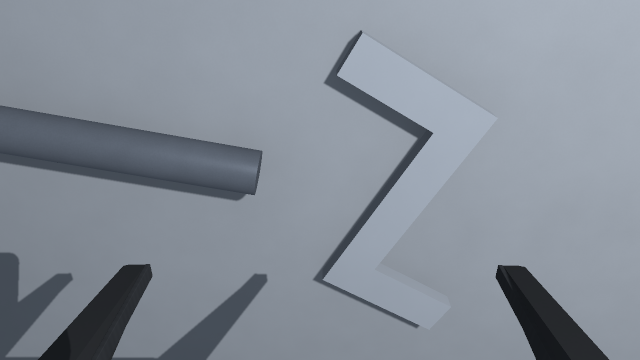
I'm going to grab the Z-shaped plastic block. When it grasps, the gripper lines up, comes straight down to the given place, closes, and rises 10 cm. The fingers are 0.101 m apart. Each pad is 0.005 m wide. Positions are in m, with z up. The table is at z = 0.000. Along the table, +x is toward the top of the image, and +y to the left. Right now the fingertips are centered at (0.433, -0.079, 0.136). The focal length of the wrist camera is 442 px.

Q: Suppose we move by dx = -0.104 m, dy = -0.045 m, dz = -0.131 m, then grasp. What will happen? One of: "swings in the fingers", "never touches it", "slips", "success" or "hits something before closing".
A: success

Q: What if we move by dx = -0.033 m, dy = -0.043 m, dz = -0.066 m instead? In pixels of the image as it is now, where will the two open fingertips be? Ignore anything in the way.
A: (306, 236) and (526, 237)

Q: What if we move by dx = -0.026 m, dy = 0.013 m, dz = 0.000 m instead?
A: (124, 333) and (440, 334)

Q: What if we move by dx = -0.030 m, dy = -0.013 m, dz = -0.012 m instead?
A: (214, 318) and (505, 319)
